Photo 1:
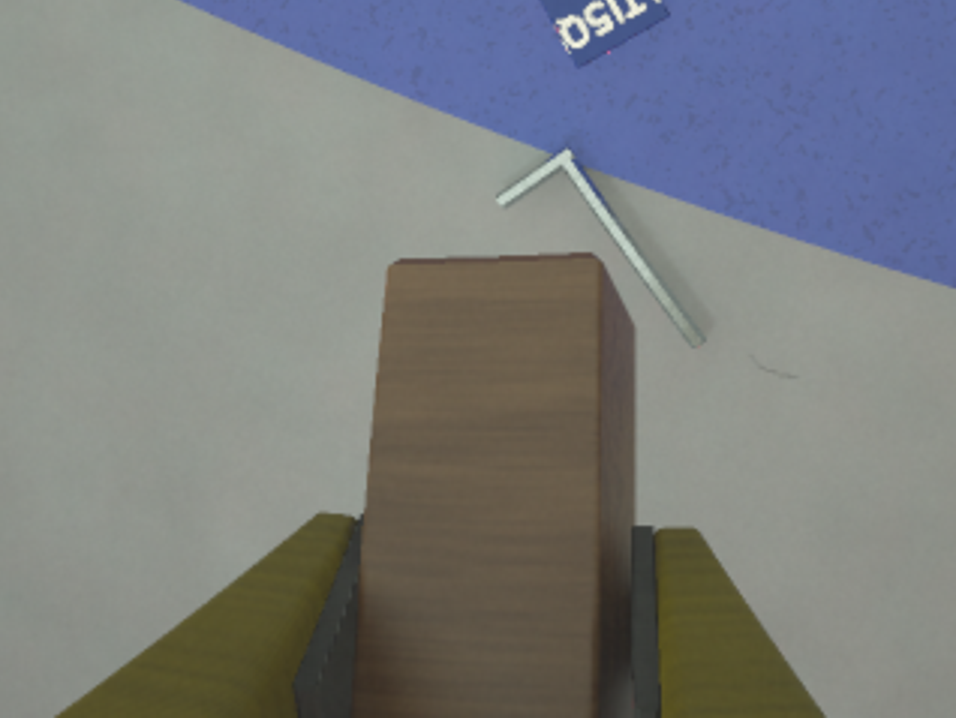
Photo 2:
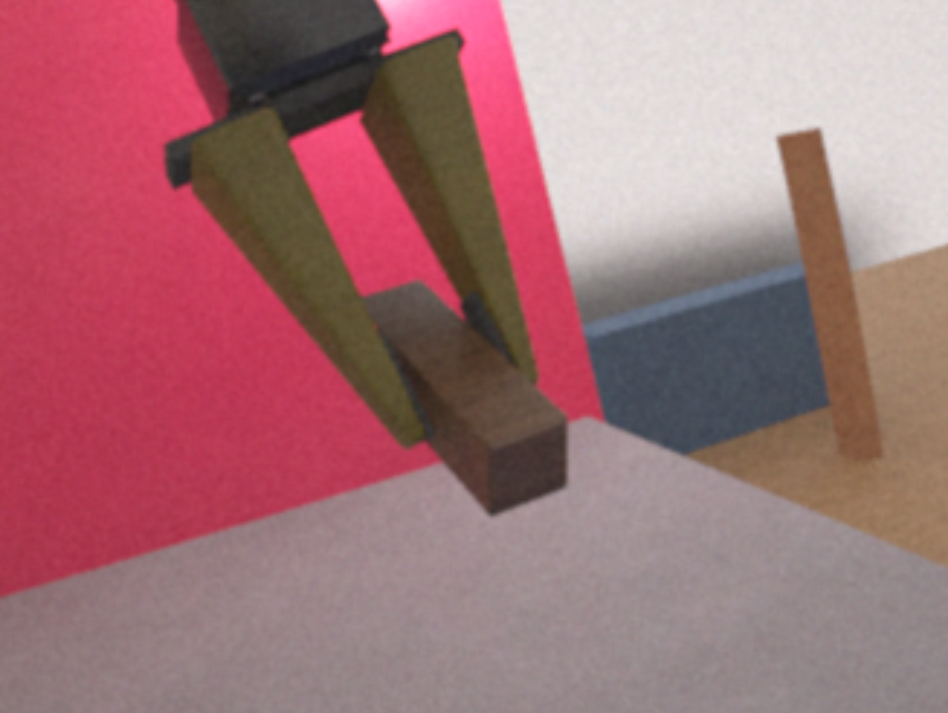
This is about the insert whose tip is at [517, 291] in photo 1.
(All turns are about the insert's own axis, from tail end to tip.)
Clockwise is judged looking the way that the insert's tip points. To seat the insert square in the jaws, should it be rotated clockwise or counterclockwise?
clockwise
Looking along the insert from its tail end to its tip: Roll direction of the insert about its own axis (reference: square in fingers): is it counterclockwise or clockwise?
counterclockwise
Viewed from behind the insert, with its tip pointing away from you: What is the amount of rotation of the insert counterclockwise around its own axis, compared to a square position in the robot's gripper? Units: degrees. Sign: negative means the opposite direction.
10
